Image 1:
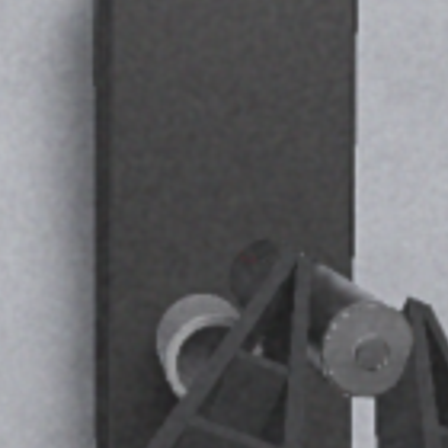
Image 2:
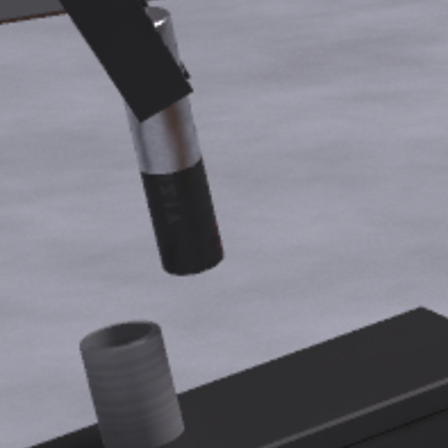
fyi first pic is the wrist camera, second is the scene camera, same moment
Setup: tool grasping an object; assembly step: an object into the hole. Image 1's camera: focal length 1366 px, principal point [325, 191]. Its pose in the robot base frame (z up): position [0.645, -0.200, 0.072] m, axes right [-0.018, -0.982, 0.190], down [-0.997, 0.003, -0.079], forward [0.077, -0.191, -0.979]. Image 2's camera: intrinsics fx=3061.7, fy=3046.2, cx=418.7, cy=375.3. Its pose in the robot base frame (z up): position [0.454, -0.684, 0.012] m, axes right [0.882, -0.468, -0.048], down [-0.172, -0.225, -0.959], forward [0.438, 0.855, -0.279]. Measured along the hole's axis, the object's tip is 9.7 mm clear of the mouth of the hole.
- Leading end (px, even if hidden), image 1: [266, 276]
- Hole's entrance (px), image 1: [214, 362]
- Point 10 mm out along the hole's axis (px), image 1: [223, 377]
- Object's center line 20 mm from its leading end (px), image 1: [306, 305]
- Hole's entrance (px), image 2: [119, 334]
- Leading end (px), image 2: [193, 263]
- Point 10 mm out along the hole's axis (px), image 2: [106, 279]
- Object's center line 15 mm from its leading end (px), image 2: [175, 181]
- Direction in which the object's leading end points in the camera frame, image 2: [0.17, 0.88, 0.44]
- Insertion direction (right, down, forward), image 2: [0.19, 0.92, 0.34]
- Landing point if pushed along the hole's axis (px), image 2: [206, 316]
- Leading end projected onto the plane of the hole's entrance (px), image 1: [256, 267]

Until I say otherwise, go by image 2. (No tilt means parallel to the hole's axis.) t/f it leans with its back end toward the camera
true

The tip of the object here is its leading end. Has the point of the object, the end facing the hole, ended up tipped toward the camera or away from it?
Away from it

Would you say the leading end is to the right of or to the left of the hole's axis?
Right

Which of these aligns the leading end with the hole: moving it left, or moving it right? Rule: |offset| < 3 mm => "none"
Left

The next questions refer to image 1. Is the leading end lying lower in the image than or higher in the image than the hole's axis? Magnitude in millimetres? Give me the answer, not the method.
13.5 mm higher

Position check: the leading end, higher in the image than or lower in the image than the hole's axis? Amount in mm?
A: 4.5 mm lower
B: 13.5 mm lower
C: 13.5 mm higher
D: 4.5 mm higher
C
